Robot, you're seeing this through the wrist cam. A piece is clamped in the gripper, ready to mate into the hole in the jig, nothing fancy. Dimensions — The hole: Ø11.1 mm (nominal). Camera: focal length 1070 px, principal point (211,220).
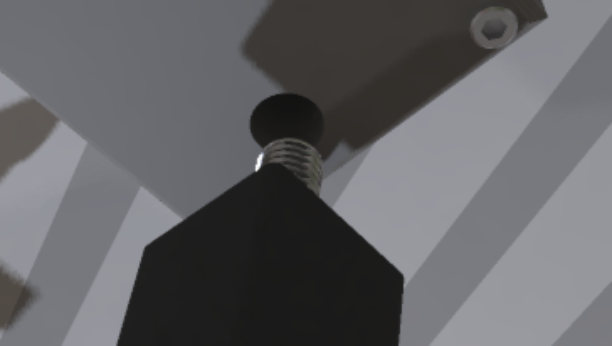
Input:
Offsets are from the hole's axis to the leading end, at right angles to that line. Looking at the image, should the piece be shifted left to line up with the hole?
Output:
Yes
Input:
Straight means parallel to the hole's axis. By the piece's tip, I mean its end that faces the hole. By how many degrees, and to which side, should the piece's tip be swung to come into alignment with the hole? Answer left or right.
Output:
5.5 degrees, left
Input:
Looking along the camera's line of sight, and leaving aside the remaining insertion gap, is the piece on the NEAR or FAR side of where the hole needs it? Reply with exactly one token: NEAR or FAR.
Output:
FAR
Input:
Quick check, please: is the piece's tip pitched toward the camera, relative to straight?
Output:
Yes
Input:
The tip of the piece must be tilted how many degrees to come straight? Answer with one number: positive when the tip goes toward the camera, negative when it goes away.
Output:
-2.8°
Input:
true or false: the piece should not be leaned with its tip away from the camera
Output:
false
